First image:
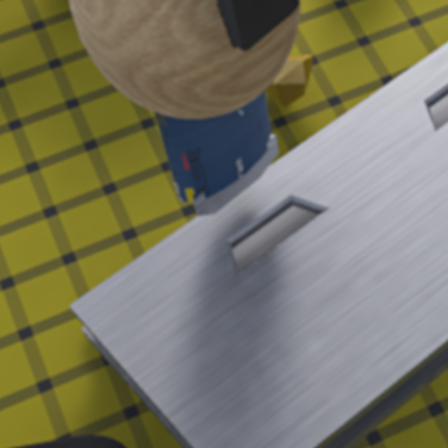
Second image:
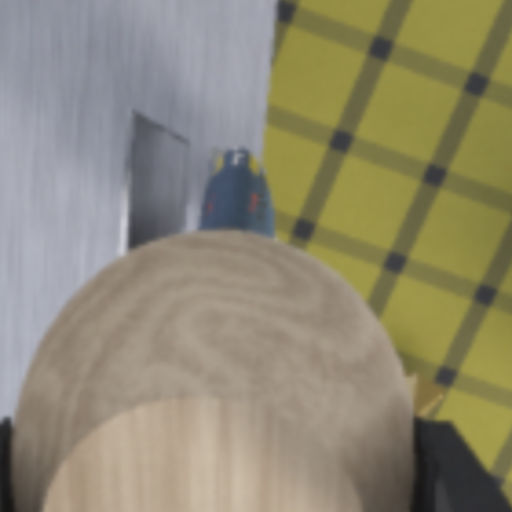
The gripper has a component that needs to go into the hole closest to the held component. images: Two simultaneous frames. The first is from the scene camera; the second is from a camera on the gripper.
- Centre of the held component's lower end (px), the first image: (231, 190)
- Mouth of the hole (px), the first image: (271, 229)
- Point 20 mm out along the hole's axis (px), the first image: (260, 187)
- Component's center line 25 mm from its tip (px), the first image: (219, 135)
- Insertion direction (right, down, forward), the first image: [0.00, 0.54, 0.84]
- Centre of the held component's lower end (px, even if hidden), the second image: (240, 211)
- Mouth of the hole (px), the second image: (155, 202)
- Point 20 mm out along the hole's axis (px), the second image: (147, 245)
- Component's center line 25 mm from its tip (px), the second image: (233, 272)
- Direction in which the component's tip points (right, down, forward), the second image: [0.05, -0.44, 0.90]
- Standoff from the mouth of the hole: 4.9 mm
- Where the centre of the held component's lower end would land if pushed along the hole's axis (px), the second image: (241, 201)
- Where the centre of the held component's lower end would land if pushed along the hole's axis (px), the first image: (234, 200)

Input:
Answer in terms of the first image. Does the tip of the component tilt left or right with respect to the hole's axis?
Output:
Left

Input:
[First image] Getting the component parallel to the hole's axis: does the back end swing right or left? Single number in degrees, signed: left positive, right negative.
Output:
2

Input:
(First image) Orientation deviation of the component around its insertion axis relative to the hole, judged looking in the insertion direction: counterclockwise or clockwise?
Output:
counterclockwise

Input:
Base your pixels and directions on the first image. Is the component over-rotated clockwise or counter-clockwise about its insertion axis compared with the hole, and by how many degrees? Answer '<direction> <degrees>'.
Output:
counter-clockwise 5

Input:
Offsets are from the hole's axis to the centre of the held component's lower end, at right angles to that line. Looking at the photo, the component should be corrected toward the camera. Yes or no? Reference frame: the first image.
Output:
Yes

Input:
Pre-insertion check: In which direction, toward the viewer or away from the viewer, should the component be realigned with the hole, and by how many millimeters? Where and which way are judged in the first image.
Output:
Toward the viewer, 12.7 mm

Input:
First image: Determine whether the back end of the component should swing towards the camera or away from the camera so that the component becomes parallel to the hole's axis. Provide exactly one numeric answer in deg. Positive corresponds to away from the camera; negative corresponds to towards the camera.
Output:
1
